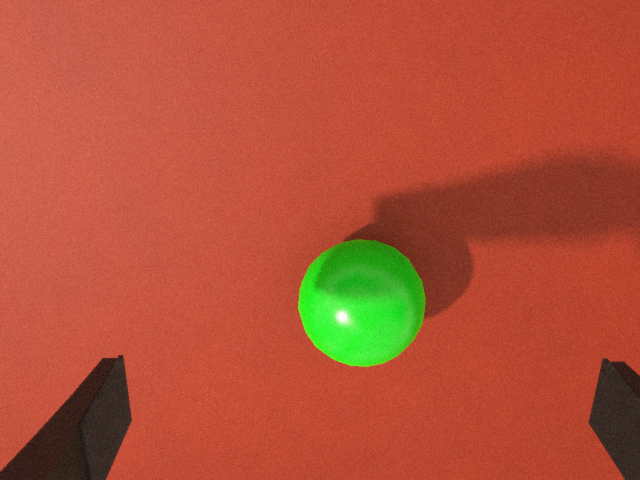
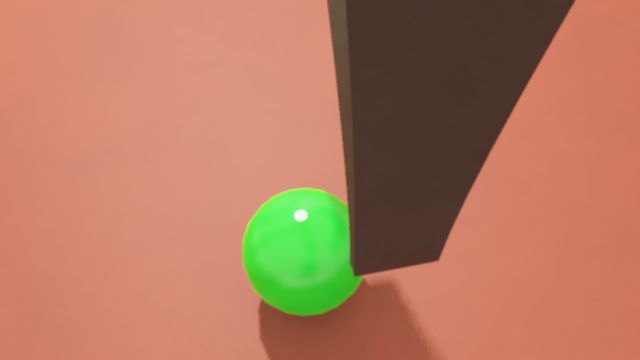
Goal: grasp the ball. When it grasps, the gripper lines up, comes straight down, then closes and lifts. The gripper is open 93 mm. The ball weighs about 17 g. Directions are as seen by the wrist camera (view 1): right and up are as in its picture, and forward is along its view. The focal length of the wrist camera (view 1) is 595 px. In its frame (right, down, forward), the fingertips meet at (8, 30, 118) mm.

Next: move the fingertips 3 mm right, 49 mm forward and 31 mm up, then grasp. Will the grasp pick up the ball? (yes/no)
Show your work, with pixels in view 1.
Open fingertips: (196, 234) and (526, 237)
Their height above the table: 23 mm
Way in: clear.
The fingers overlap it by 7 mm from their tips.
They meet a corner or a slope.
That's too steep for friction to hold.
Answer: no

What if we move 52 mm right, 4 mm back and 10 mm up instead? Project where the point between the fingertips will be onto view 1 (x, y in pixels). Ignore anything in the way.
(636, 341)

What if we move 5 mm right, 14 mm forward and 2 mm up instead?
(382, 363)

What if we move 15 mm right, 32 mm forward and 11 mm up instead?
(413, 314)
